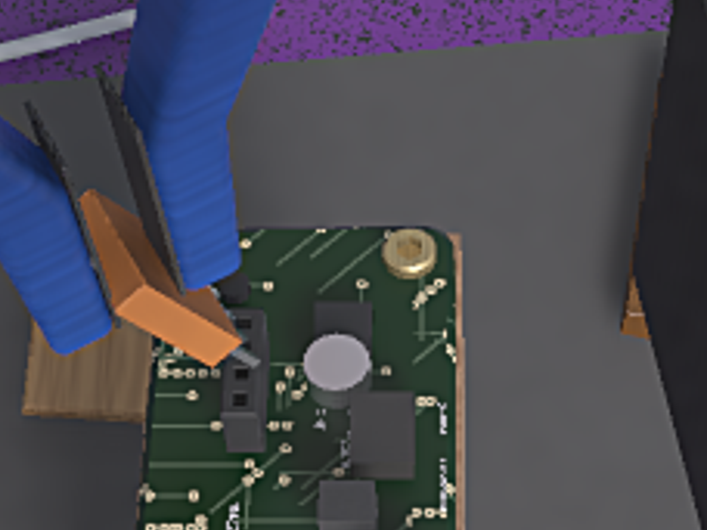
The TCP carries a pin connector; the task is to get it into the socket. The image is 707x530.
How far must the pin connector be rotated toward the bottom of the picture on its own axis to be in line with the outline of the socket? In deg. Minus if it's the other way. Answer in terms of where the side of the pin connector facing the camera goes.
30
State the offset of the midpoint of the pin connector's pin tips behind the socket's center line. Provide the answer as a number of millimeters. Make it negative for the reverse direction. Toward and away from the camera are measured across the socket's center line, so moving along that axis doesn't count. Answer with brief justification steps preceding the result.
Tip at [235, 328], socket at [241, 360]
Gap along the axis ≈ 6.8 mm
Pushed straight in, it lands at [241, 359]
Its miss has a component of 0.2 px away from the viewer
Scale that way ≈ 7.2 px/mm
Offset = 0.2 / 7.2 = 0.0 mm
=> 0.0
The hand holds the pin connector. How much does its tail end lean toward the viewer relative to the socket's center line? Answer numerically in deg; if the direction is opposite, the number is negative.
7
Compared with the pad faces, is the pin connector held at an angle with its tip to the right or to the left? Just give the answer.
right
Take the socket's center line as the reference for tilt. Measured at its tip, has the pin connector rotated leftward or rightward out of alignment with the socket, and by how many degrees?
Rightward, 27°
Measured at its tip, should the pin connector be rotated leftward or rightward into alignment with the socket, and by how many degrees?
Leftward, 27°
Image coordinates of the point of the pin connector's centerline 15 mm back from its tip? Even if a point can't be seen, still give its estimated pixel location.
[164, 285]
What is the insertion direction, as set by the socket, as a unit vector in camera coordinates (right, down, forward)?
[0.12, 0.59, 0.80]
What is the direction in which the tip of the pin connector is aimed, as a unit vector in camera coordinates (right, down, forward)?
[0.53, 0.35, 0.77]
